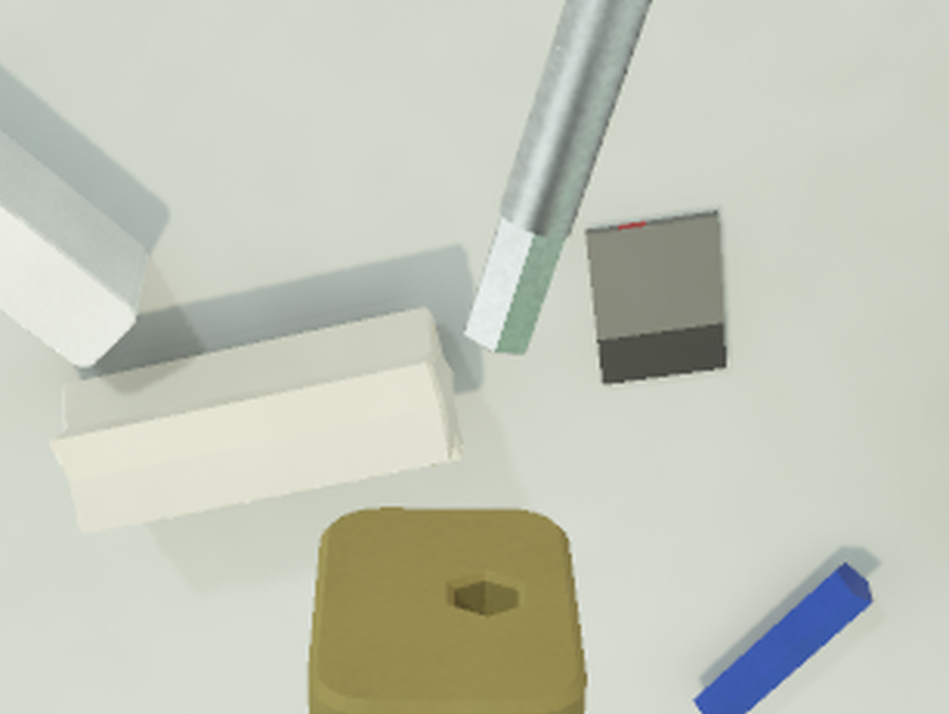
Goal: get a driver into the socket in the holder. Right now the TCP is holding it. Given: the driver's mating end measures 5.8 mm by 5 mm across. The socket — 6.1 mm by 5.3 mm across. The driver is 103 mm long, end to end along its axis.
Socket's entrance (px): (486, 592)
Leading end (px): (494, 341)
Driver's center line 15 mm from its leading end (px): (556, 156)
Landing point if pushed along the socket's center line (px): (489, 551)
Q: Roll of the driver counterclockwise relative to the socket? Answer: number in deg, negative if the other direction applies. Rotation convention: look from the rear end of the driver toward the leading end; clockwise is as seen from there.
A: -5
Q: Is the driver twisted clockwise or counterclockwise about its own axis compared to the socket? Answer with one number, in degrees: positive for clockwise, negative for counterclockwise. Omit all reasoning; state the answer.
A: 5
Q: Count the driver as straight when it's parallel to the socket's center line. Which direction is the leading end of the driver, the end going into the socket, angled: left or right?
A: left
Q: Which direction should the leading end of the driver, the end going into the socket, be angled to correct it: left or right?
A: right
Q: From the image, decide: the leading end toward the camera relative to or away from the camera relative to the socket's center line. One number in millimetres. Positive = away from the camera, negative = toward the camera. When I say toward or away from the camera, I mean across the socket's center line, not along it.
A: 7
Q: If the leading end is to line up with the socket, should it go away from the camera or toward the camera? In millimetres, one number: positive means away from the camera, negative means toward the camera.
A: -7
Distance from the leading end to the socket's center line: 7 mm
